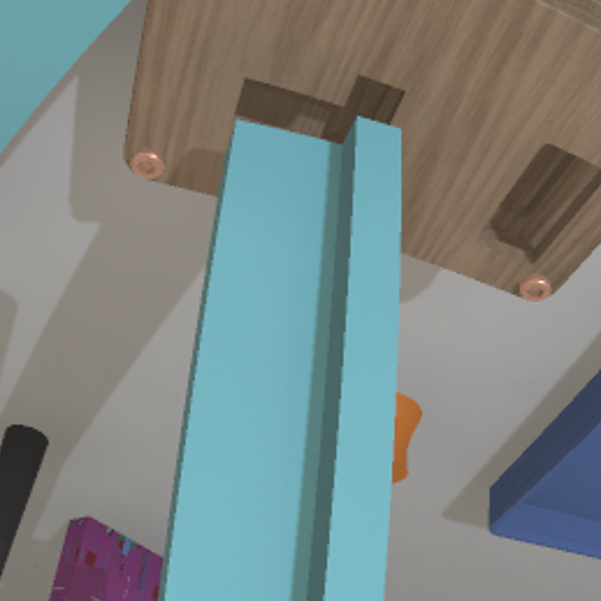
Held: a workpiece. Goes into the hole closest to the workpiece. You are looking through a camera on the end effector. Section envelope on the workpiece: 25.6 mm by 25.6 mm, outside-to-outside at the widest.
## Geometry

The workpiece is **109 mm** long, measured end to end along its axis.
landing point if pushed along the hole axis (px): [309, 122]
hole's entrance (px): [309, 122]
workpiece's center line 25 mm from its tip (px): [292, 269]
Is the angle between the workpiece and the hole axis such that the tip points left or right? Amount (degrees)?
left, 4 degrees
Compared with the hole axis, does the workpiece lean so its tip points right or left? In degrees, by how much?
left, 4 degrees
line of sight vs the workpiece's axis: 48 degrees
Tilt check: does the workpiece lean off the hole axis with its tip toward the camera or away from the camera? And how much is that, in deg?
toward, 10 degrees
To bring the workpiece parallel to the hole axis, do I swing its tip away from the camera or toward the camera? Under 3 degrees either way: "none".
away
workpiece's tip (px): [303, 153]
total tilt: 11 degrees
